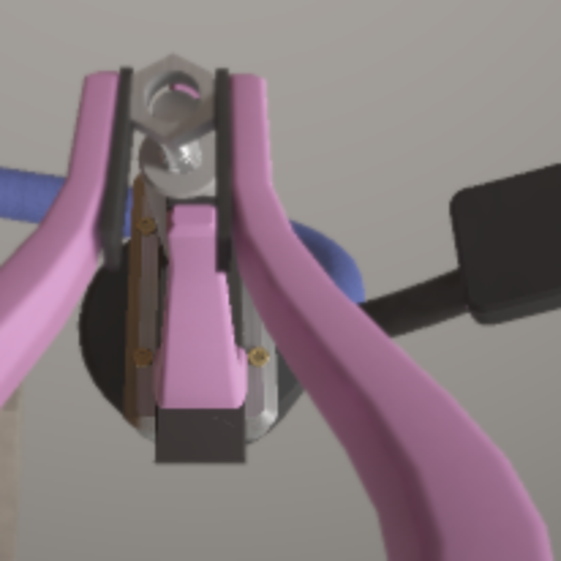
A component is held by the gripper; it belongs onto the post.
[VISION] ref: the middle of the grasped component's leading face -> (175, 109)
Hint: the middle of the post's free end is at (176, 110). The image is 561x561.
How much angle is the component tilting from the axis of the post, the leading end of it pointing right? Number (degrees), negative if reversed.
3
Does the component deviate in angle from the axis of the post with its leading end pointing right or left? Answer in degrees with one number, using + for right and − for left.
3
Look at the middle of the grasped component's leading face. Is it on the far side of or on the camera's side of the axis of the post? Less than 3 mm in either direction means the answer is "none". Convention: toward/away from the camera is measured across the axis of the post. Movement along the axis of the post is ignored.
none
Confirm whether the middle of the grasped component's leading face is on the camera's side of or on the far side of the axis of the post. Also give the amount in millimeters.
Camera's side, 0.1 mm
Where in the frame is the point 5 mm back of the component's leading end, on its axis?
(172, 96)
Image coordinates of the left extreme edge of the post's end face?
(152, 112)
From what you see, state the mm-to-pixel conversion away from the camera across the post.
7.5
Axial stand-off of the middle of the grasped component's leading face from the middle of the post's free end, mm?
0.6 mm
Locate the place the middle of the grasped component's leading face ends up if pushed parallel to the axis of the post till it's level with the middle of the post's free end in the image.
(176, 111)
